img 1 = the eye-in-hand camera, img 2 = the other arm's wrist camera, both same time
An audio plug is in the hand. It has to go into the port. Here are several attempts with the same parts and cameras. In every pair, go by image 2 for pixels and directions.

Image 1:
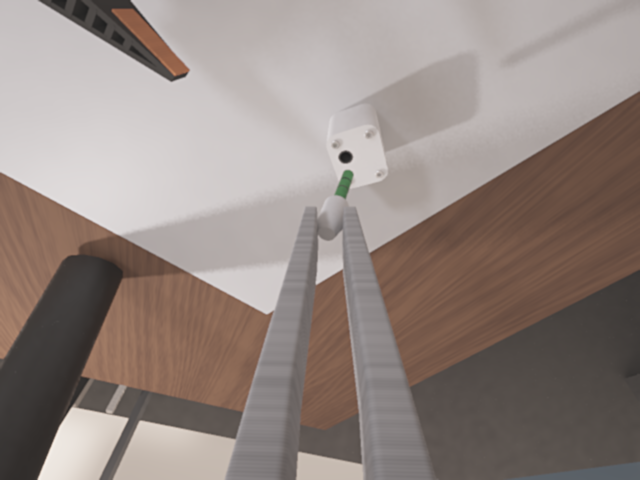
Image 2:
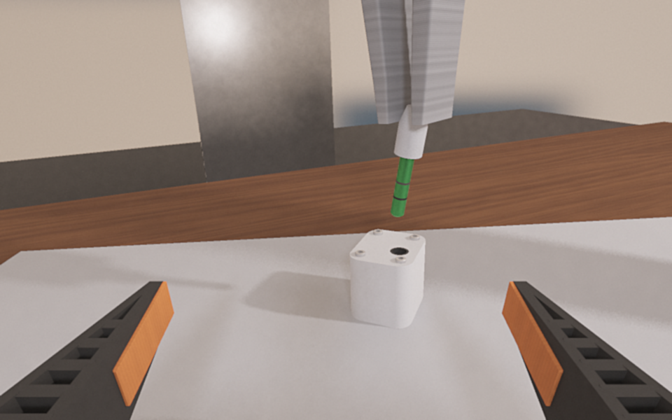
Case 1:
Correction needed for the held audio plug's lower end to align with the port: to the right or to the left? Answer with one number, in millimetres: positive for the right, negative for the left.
1
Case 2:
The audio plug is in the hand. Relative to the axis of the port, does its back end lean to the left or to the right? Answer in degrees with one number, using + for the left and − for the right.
-8
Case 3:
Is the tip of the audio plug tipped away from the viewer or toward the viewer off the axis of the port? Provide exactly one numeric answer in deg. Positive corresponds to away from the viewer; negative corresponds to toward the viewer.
6
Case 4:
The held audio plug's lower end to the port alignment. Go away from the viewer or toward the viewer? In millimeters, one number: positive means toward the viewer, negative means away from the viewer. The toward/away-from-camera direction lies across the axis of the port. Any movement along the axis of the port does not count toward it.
1
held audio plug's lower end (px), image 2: [396, 214]
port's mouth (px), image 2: [399, 251]
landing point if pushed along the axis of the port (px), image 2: [396, 250]
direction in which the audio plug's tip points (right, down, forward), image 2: [-0.10, 0.88, 0.46]

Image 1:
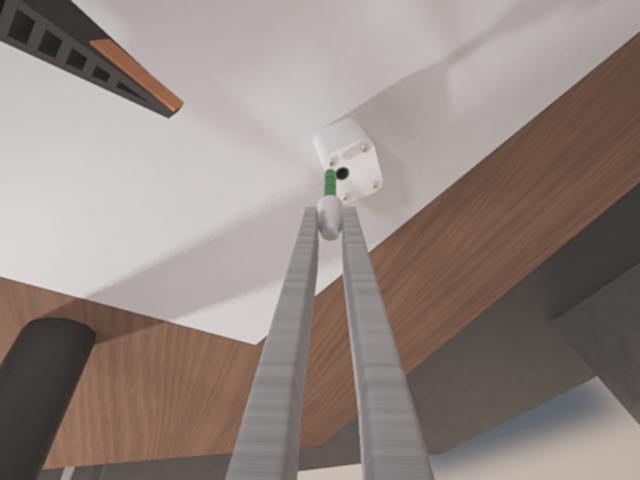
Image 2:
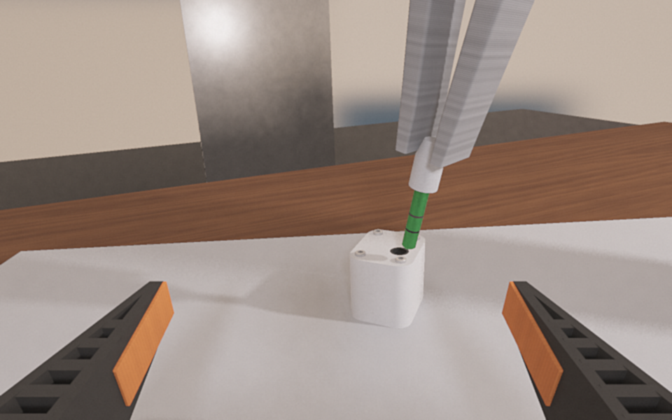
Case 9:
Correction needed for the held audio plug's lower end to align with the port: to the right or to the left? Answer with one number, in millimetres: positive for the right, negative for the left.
-4
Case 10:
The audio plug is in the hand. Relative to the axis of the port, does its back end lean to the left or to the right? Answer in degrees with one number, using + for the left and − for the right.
-10
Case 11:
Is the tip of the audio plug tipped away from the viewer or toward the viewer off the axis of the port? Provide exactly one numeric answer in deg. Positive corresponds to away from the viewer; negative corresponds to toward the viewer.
6
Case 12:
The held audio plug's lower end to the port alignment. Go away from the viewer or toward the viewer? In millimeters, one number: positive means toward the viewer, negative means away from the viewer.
-9
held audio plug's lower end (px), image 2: [408, 246]
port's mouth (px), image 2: [399, 251]
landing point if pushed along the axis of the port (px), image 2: [408, 260]
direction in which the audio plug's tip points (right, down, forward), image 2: [-0.13, 0.88, 0.46]
